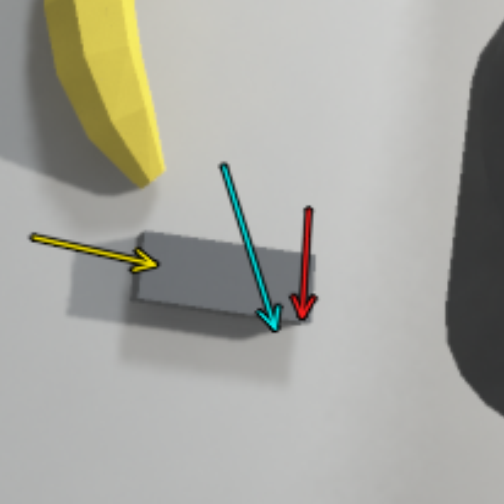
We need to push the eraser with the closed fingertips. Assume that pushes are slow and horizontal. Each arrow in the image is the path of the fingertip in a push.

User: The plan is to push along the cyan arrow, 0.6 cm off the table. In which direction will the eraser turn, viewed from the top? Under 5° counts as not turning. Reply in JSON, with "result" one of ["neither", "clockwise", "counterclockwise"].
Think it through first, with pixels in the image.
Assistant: The push goes from (223, 166) to (274, 328).
In the image, it goes mostly down.
The center of mass is at (221, 278).
The push's line passes right of the center of mass.
Pushing down, right of the center of mass, turns it clockwise.
Answer: {"result": "clockwise"}
